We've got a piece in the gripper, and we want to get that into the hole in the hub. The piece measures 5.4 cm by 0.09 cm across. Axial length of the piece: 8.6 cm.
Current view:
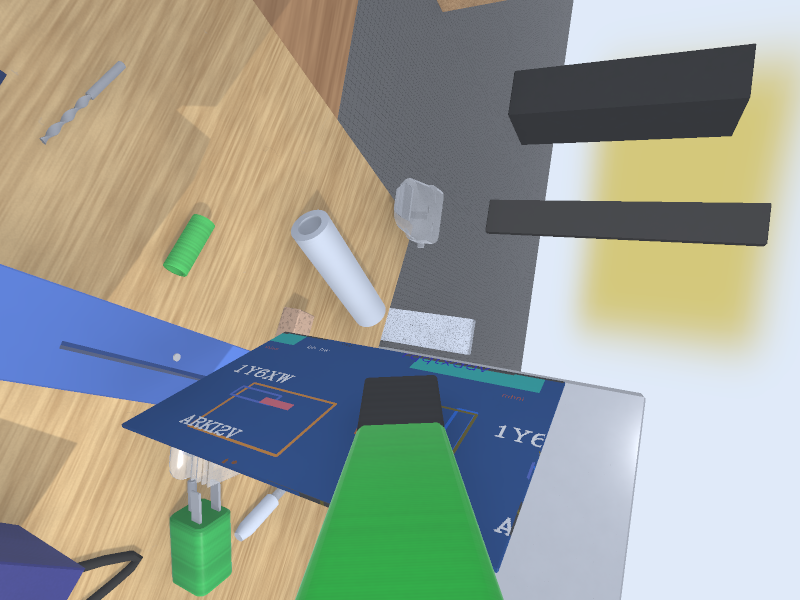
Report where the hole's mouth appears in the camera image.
[171, 370]
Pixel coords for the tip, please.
[217, 370]
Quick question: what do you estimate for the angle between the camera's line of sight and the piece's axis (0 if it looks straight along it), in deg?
43 deg
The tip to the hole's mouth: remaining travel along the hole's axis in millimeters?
5 mm
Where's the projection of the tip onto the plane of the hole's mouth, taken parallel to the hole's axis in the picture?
[204, 367]
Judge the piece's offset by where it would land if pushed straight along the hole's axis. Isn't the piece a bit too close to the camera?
No
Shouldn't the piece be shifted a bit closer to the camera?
Yes
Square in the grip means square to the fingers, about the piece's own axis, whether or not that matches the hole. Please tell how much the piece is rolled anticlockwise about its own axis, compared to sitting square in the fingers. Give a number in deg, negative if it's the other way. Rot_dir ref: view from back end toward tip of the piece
1
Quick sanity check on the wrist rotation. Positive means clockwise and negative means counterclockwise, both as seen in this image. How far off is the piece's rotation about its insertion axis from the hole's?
-39°
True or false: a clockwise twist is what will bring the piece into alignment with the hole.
True
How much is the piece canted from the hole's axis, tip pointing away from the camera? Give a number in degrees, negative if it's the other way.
1
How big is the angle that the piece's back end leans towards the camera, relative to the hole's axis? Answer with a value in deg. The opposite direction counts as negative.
1
